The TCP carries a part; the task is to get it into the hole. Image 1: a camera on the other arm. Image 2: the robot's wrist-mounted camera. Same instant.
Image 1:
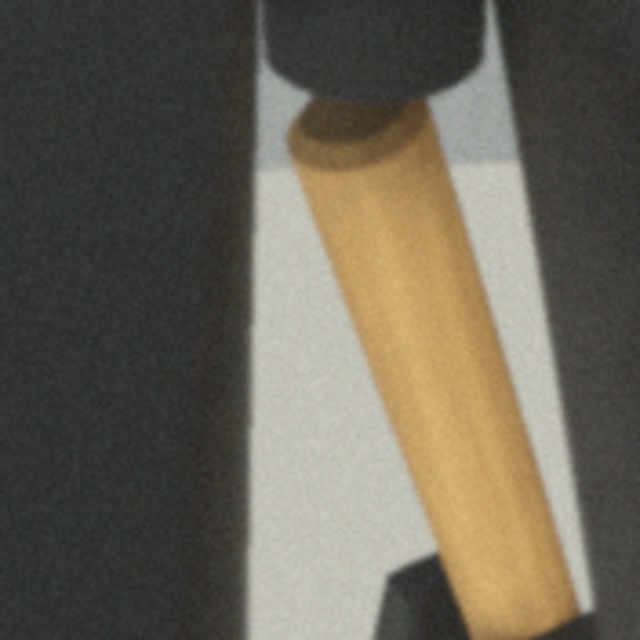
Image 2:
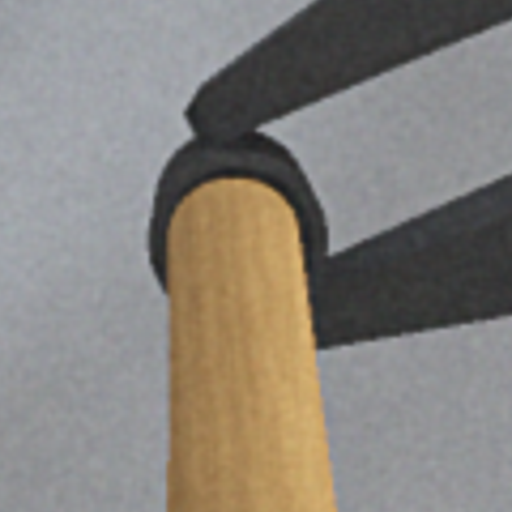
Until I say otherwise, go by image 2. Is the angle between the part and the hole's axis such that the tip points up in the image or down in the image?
Up
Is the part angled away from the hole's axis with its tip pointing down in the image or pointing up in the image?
Up
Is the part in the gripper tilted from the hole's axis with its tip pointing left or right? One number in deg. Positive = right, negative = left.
-1
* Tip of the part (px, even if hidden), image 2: [233, 231]
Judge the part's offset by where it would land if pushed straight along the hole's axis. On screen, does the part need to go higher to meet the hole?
No
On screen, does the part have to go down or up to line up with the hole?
Down
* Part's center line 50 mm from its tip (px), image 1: [481, 490]
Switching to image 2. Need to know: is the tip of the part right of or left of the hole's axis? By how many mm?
Left, 0.6 mm
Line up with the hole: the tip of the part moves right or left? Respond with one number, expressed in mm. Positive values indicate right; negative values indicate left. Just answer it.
0.6
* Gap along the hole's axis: 5.1 mm
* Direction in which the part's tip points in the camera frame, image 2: [-0.01, -0.57, 0.82]
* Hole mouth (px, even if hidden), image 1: [374, 52]
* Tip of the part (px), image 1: [352, 109]
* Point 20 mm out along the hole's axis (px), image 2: [242, 272]
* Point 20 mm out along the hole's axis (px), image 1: [374, 255]
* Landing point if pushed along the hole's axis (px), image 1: [352, 53]
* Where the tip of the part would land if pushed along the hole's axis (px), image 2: [232, 224]
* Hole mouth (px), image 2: [238, 241]
